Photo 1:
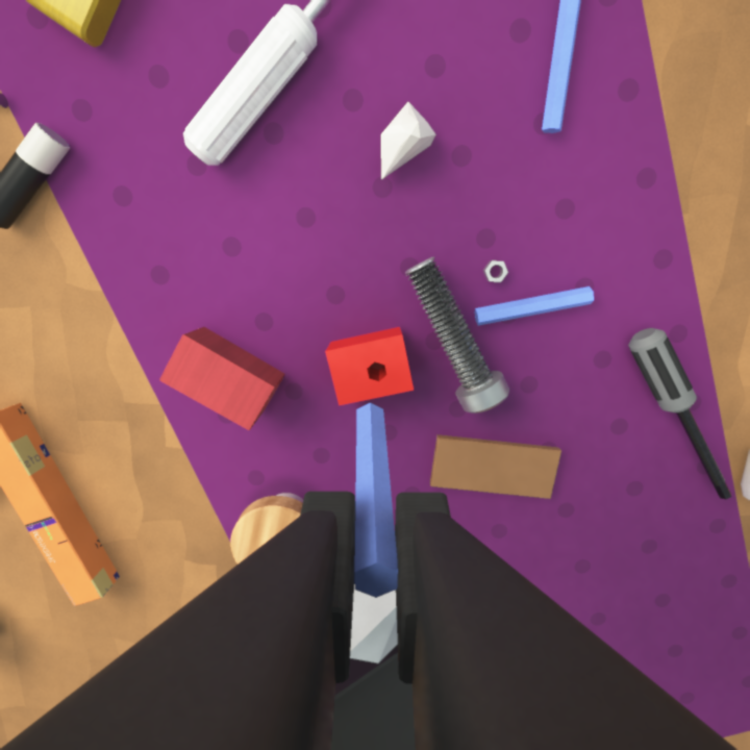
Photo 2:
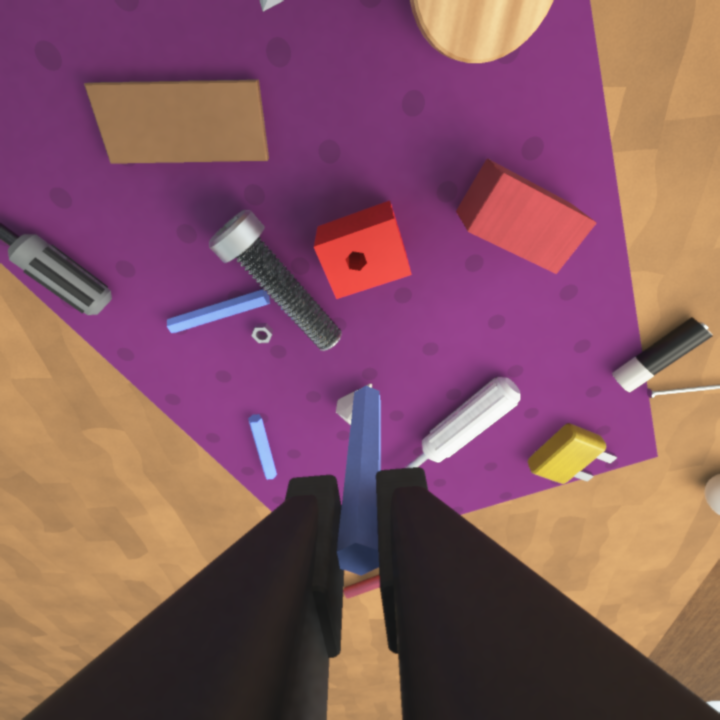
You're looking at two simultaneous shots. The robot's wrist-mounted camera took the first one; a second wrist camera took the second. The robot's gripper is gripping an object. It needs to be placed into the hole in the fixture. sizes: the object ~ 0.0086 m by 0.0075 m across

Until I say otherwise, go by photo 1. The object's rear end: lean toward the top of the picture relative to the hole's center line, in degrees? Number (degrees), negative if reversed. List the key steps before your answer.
Leading end at (370, 416)
50 mm back along its center line: (375, 552)
If it were straight, that would be at (365, 510)
The difference has a component of 45.6 px toward the bottom of the picture
At about 4.85 px/mm, that's 45.6 / 4.85 = 9.4 mm
Its rear end leans asin(9.4 / 50) = 11° that way, so its leading end points toward the top of the picture
=> -11
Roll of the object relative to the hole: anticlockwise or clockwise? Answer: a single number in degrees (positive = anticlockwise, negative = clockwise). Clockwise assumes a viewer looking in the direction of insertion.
-13
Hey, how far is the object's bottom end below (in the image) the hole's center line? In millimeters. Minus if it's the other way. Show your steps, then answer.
Leading end at (370, 416), hole at (376, 371)
Gap along the axis ≈ 82.1 mm
Pushed straight in, it lands at (373, 356)
Its miss has a component of 15.3 px toward the top of the picture
Scale that way ≈ 2.1 px/mm
Offset = 15.3 / 2.1 = 7.3 mm
=> -7.3
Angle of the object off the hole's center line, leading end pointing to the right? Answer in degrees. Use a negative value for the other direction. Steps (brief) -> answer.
Leading end at (370, 416)
50 mm back along its center line: (375, 552)
If it were straight, that would be at (365, 510)
The difference has a component of 9.7 px to the right
At about 5.49 px/mm, that's 9.7 / 5.49 = 1.8 mm
Its rear end leans asin(1.8 / 50) = 2° that way, so its leading end points to the left
=> -2
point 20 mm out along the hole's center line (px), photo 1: (376, 383)
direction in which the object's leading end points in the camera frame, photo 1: [-0.03, -0.43, 0.90]
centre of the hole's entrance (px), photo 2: (356, 261)
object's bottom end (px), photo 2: (367, 398)
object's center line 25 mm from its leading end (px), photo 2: (364, 451)
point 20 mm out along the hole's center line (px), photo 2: (356, 281)
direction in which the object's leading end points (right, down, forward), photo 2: [0.04, -0.44, 0.90]
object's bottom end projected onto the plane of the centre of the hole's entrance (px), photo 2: (362, 275)
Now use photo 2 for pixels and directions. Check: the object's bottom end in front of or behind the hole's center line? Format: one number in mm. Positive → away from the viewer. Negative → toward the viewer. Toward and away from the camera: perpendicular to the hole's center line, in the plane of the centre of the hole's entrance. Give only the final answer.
7.1
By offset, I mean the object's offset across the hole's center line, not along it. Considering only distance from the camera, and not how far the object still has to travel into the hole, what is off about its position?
It is too far from the camera
